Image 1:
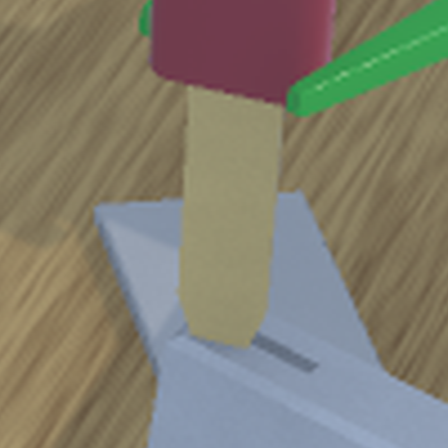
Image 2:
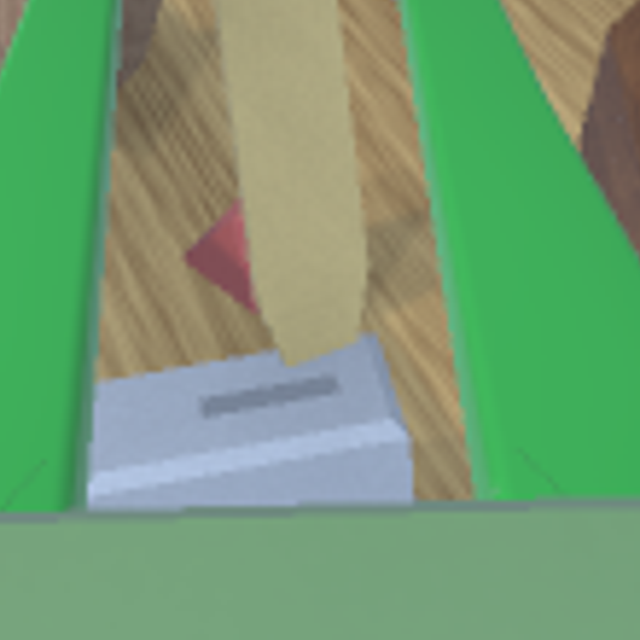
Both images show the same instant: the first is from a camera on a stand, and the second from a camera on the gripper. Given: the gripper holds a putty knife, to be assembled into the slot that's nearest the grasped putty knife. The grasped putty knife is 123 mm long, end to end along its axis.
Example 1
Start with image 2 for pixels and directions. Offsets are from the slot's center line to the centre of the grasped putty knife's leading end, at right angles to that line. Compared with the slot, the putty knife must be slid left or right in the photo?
Left

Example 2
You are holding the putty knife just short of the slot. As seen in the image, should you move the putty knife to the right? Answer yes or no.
No

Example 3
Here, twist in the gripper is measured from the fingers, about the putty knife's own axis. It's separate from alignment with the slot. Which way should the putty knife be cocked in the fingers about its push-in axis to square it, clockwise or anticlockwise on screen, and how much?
clockwise, 24°

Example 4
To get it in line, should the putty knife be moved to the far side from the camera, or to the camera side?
To the camera side, 4.6 mm.

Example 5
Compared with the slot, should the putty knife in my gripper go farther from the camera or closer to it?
It should go closer to the camera.

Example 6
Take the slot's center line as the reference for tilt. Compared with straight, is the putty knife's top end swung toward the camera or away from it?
The top end is swung away from the camera.

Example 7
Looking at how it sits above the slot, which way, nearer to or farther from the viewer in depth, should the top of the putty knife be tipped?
Toward the viewer

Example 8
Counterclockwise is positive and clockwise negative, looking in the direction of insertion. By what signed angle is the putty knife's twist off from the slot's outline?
+17°

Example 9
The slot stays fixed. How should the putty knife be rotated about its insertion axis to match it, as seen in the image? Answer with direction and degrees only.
clockwise 17 degrees
